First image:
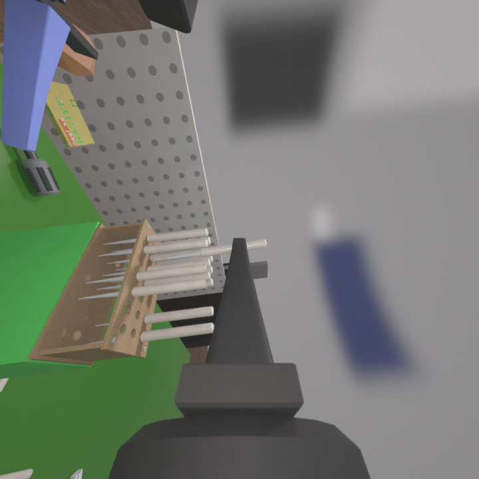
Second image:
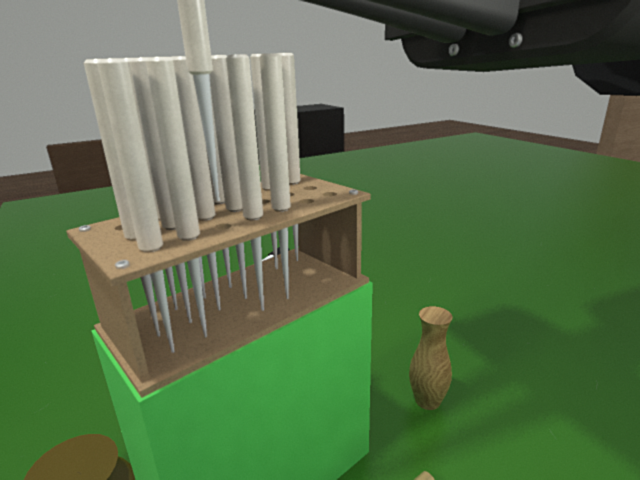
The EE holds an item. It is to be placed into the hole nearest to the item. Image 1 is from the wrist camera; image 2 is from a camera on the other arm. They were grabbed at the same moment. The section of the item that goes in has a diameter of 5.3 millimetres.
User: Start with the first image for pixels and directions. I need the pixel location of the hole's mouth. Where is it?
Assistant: [141, 262]

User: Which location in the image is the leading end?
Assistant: [153, 260]

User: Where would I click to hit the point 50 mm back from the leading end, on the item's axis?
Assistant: [207, 252]

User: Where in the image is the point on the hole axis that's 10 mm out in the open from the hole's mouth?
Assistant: [152, 261]

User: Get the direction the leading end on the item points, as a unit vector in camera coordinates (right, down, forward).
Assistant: [-0.99, 0.15, -0.01]

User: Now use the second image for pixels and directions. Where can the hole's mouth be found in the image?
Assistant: [222, 226]

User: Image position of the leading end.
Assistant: [218, 200]

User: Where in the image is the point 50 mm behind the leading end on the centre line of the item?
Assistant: [198, 54]

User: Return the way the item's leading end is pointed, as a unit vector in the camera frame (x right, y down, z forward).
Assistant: [0.02, 0.90, 0.44]

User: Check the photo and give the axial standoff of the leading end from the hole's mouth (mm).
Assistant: 10.6 mm

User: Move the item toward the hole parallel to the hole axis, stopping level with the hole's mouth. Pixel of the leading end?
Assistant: [221, 227]

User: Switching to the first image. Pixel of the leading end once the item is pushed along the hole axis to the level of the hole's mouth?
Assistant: [141, 262]

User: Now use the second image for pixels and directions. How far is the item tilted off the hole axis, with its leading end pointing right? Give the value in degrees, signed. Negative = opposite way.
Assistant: 0

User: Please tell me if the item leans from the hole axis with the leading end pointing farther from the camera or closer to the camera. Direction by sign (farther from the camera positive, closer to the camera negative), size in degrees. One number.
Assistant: 2

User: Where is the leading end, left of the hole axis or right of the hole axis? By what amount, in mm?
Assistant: left, 0.5 mm

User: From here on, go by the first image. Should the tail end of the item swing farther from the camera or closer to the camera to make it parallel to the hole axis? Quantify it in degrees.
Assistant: farther, 1°

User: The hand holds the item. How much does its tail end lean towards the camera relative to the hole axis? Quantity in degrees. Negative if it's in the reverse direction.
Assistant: 1
